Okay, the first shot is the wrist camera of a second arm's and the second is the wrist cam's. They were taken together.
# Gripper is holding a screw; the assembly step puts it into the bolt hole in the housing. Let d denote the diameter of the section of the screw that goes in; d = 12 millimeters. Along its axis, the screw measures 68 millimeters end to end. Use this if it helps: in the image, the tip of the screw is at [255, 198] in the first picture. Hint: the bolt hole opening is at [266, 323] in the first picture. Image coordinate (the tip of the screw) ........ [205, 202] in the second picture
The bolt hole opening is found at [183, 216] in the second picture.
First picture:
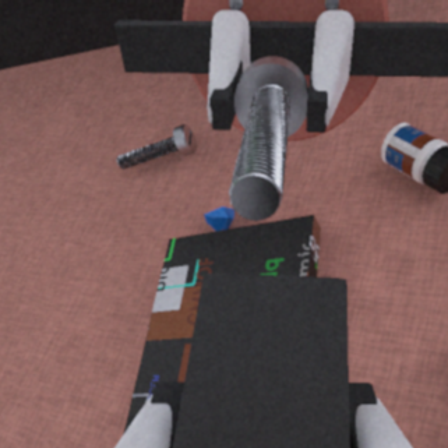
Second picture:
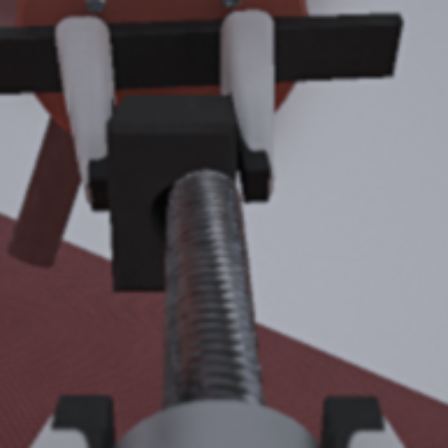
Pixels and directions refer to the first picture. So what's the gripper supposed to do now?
Tilt the screw's back end 15° towards the camera, pivoting on its tip. Shift the screw 5 mm right and 9 mm away from the camera. Then guide it straight in.
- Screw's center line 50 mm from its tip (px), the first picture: [269, 115]
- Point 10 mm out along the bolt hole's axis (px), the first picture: [270, 284]
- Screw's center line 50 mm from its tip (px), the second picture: [213, 419]
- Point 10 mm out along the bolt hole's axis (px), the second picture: [181, 230]
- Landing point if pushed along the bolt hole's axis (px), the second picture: [204, 169]
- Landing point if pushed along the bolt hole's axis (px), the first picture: [243, 296]
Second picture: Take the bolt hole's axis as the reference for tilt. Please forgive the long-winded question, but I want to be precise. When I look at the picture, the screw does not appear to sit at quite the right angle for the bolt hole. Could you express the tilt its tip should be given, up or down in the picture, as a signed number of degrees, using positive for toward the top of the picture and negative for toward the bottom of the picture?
-15°
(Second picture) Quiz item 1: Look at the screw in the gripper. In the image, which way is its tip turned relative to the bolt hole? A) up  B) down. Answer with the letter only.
A
